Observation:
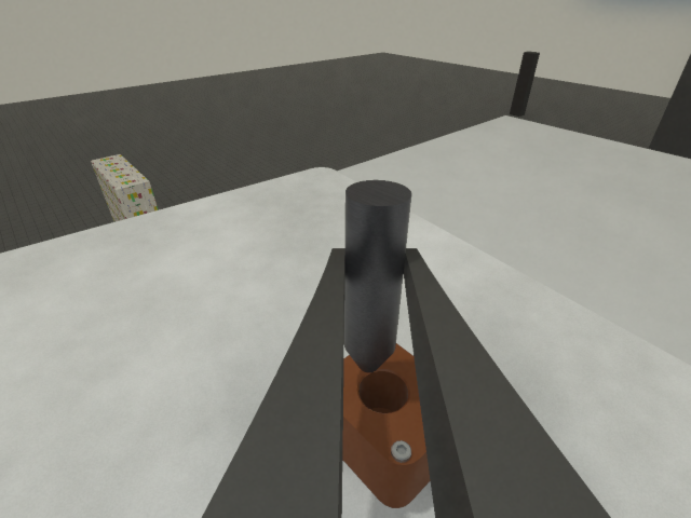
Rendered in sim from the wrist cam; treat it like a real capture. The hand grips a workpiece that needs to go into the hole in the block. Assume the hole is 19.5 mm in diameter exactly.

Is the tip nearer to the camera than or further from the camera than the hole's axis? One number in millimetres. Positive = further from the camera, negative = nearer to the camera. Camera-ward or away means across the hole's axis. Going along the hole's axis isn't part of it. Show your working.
Tip at [368, 364], hole at [383, 390]
Gap along the axis ≈ 9.8 mm
Pushed straight in, it lands at [367, 381]
Its miss has a component of 7.3 px further from the camera
Scale that way ≈ 2.1 px/mm
Offset = 7.3 / 2.1 = 3.5 mm
Final answer: 3.5
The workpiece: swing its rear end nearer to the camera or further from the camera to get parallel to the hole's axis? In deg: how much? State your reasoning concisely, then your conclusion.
If it were straight, the workpiece would be seen about 40° from end-on
It's seen about 43° from end-on
Its rear end leans 43 - 40 = 3° further from the camera, so its tip points nearer to the camera
Final answer: Nearer, 3°
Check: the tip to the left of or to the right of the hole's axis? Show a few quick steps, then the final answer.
Tip at [368, 364], hole at [383, 390]
Gap along the axis ≈ 9.8 mm
Pushed straight in, it lands at [367, 381]
Its miss has a component of 16.3 px to the left
Scale that way ≈ 2.53 px/mm
Offset = 16.3 / 2.53 = 6.4 mm
Final answer: Left
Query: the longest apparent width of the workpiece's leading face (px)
20 px
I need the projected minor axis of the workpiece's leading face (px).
15 px
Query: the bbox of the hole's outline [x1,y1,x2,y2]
[358, 370, 408, 412]
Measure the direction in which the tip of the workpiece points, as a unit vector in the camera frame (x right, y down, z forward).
[-0.01, 0.84, 0.54]
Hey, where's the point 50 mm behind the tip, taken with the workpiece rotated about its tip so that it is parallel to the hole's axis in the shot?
[373, 259]
